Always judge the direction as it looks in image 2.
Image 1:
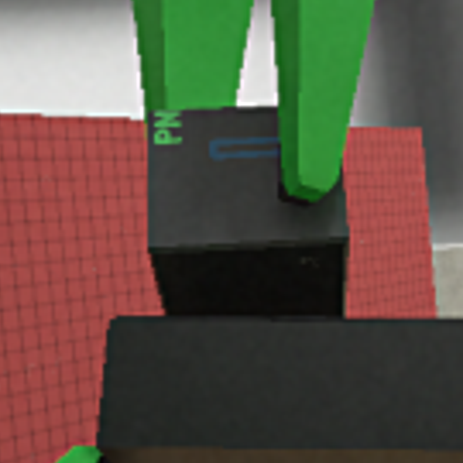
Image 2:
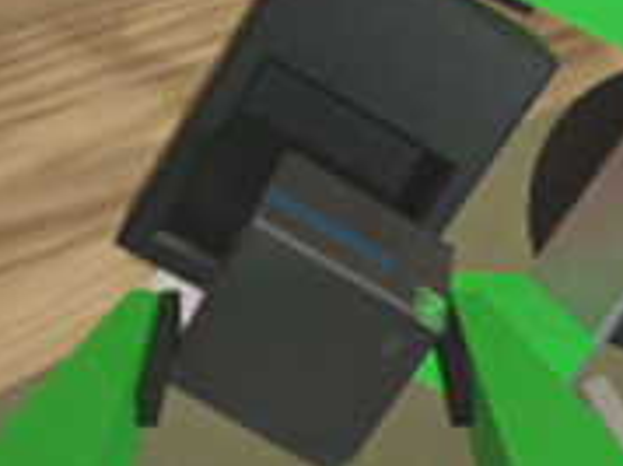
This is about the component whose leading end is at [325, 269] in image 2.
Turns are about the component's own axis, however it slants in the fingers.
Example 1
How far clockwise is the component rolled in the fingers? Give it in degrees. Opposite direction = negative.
29
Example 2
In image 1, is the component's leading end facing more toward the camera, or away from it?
toward
